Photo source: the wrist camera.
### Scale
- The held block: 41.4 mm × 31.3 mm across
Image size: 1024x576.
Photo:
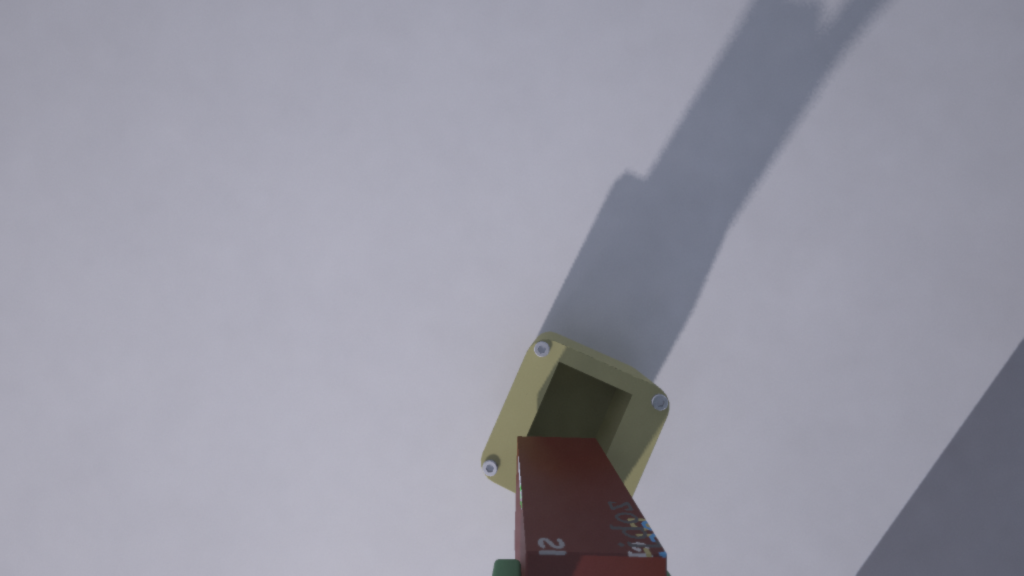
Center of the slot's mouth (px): [574, 425]
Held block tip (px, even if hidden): [555, 488]
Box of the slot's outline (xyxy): [518, 361, 632, 490]
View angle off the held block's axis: 22.9°
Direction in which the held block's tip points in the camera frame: [-0.01, 0.02, 1.00]
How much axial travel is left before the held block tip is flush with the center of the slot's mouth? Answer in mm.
Unclear when looking along the axis: roughly 0 to 19 mm. A side view would settle it.
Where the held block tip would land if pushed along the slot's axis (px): [555, 481]
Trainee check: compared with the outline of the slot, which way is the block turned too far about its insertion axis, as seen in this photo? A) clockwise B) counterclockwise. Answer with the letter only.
B
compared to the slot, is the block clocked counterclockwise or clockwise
counterclockwise
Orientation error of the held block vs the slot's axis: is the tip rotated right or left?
Left
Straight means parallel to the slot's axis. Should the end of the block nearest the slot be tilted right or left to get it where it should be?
right
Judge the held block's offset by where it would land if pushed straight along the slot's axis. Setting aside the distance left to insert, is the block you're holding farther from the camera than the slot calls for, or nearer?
Farther
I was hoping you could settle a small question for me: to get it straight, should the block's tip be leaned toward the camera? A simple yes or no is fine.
No
